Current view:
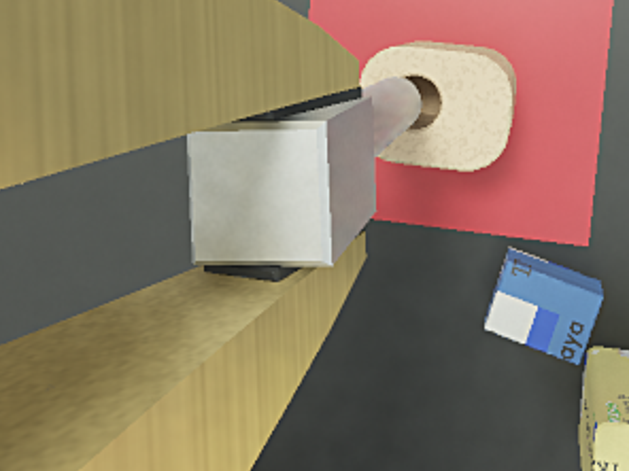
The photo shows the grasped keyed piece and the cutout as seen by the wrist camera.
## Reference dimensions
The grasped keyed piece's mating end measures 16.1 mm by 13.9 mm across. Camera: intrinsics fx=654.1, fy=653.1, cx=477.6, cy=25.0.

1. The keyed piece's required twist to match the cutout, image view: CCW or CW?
CW
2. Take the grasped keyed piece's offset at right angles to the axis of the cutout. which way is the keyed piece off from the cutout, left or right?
left
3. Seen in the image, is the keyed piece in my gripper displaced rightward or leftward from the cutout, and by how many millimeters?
Leftward, 3.6 mm
